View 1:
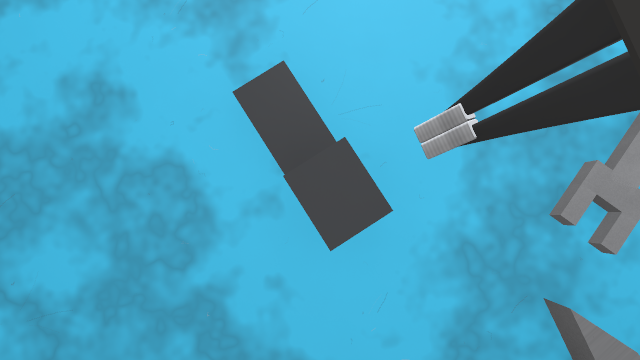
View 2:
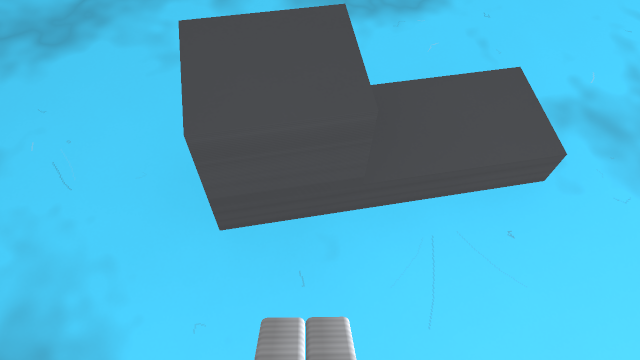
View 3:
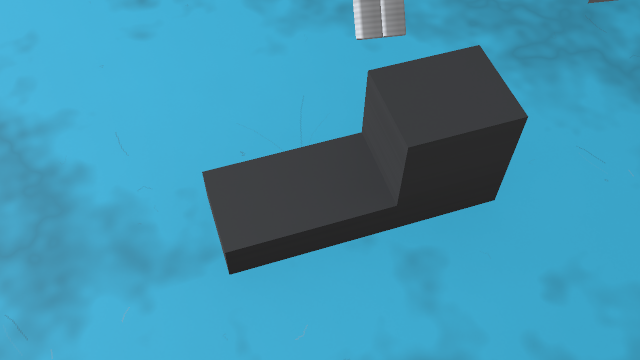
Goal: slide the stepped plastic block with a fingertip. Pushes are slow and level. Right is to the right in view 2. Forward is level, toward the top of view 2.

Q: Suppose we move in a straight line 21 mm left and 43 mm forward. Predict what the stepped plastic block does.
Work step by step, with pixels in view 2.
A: The push goes from [305, 341] to [224, 164].
In view 2, it goes mostly up.
The center of mass is at [335, 128]. Projected to the push's height, it's at [336, 122].
The push's line passes left of the center of mass.
Pushing up, left of the center of mass, turns it clockwise.
Answer: It slides, and turns clockwise by about 15° (seen from above).
